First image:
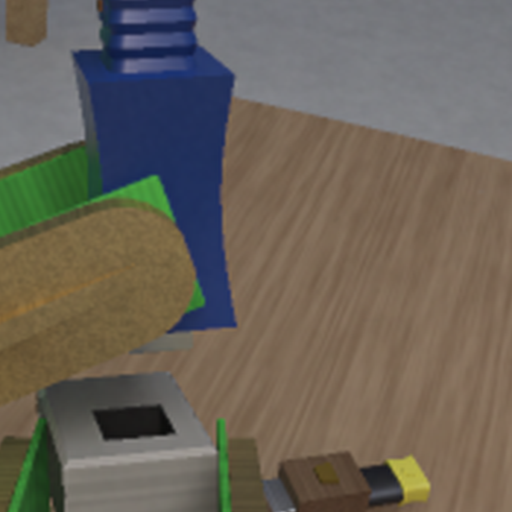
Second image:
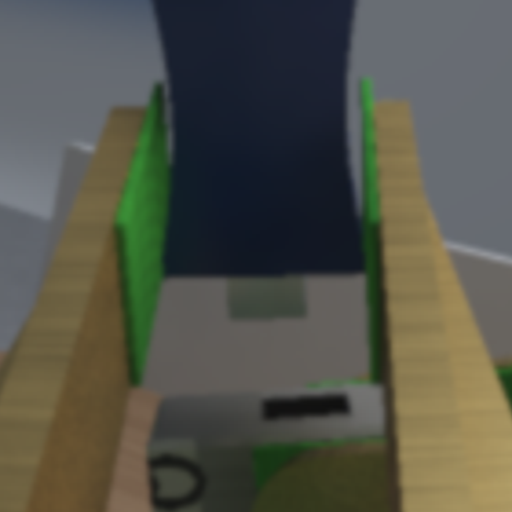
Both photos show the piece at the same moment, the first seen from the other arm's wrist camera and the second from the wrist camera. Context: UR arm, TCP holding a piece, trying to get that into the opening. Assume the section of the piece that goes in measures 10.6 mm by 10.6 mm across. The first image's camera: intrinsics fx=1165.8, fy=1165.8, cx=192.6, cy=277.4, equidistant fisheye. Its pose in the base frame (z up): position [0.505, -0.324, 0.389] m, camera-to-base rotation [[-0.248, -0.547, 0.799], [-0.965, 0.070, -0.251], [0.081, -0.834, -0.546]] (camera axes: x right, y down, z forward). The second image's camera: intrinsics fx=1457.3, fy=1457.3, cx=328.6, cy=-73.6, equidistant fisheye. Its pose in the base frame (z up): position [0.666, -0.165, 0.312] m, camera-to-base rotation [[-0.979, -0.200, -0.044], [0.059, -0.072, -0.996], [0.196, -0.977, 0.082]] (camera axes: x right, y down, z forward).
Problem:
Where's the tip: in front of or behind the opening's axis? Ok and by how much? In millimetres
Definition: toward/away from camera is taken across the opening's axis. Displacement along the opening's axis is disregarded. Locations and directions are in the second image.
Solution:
Behind, 4.7 mm
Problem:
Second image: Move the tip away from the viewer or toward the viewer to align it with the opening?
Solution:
Toward
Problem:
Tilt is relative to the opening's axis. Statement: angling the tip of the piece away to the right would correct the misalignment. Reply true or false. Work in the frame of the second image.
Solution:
true
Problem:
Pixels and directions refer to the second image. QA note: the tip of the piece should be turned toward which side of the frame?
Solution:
Right
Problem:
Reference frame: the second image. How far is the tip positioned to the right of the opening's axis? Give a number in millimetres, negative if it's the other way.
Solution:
-4.0
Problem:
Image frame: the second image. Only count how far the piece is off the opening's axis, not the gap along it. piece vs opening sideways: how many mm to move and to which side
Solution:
4.0 mm, right
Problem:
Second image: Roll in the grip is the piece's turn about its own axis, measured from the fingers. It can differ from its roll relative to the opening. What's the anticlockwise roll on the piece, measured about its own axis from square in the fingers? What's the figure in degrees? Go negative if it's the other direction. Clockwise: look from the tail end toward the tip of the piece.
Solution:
0
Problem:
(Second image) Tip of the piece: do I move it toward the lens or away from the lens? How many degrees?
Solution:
Toward the lens, 2°
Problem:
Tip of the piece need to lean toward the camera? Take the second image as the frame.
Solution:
Yes
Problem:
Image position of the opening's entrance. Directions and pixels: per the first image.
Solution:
[133, 422]
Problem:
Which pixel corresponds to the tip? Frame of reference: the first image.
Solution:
[155, 339]
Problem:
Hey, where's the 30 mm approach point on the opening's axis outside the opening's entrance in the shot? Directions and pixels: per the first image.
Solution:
[132, 249]
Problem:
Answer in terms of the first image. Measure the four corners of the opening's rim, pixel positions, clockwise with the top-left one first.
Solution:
[93, 410], [159, 404], [175, 433], [105, 440]
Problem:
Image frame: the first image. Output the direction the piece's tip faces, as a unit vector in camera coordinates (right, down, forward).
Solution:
[0.02, 0.93, 0.36]
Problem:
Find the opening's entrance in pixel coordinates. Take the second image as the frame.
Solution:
[305, 406]
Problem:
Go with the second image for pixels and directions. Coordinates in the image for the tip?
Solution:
[269, 310]
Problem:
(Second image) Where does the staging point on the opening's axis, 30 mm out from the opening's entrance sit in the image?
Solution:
[290, 191]
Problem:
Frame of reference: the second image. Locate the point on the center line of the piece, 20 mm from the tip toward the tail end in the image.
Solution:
[264, 168]
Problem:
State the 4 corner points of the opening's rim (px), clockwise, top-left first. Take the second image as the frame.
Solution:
[263, 398], [345, 392], [350, 413], [263, 420]
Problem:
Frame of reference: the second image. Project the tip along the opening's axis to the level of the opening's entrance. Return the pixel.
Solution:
[276, 399]
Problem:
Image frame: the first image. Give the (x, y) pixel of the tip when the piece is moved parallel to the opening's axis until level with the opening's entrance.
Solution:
[155, 409]
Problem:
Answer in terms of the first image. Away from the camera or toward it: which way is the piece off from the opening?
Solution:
away
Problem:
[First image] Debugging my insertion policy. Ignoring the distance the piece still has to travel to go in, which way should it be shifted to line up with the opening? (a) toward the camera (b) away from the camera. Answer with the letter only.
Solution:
a
